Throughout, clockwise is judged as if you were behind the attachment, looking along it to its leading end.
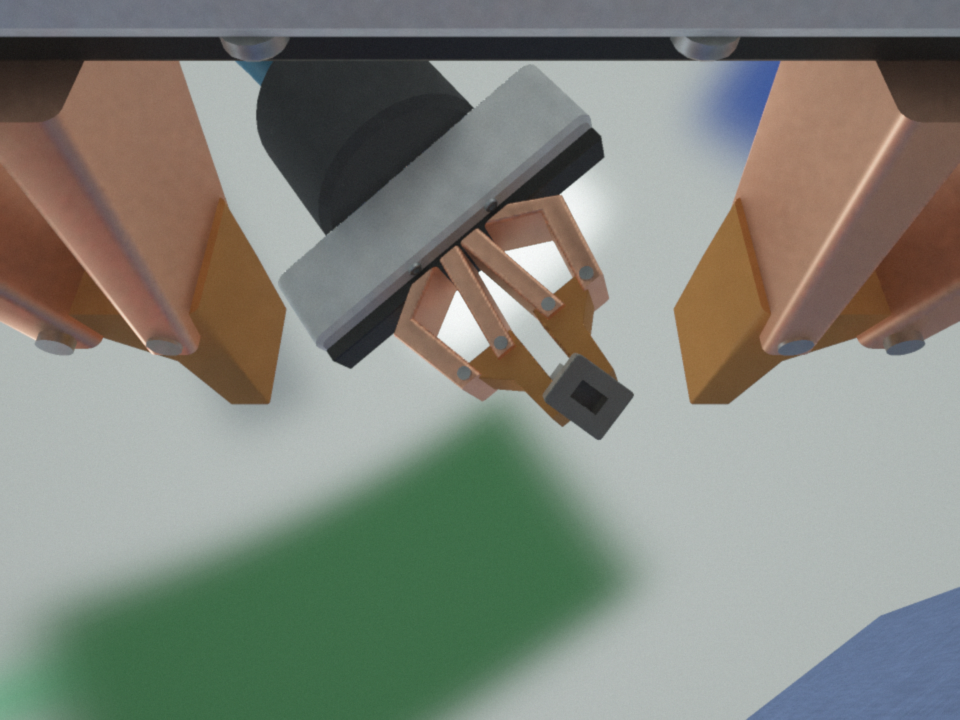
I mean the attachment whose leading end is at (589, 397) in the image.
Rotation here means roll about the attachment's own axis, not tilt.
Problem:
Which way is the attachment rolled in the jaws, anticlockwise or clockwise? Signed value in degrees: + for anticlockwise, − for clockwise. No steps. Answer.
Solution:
-15

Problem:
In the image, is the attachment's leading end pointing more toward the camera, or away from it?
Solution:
Toward

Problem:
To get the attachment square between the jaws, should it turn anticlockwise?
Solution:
Yes
